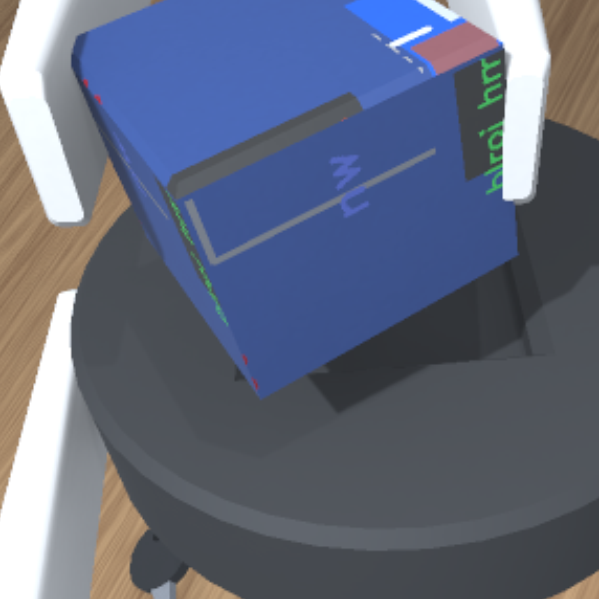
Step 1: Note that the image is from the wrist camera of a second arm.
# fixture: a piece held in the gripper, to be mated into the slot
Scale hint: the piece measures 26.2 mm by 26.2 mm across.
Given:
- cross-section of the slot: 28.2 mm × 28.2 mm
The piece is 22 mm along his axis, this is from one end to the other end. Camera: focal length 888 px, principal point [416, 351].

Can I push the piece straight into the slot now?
No. Swing the piece's rear end 6° to the right, pivoting on its leading end. Twist it 28° clockwise, as seen from its rear end. Move the piece 6 mm to the right and 9 mm away from the viewer. Then push it straight in.
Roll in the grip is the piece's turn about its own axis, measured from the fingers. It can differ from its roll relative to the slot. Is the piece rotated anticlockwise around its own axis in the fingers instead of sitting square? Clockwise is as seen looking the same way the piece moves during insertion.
yes
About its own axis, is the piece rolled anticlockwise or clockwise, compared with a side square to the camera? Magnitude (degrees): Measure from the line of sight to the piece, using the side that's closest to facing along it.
18° anticlockwise
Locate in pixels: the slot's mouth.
[386, 262]
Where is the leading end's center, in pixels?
[324, 251]
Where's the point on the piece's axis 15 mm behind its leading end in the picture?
[286, 117]
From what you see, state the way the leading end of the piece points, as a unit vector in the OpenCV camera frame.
[0.13, 0.66, 0.74]
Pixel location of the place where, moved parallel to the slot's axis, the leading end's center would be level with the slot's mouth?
[334, 327]
